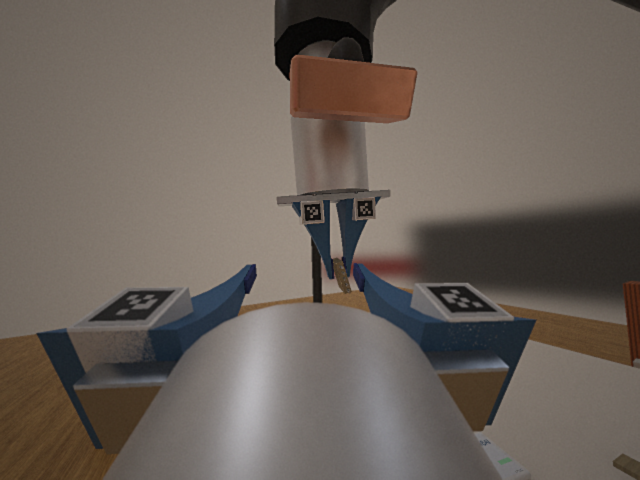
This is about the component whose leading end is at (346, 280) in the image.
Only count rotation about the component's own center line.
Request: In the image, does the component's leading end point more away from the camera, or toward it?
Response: Toward

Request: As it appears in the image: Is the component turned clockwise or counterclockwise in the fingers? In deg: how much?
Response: 13 deg counterclockwise
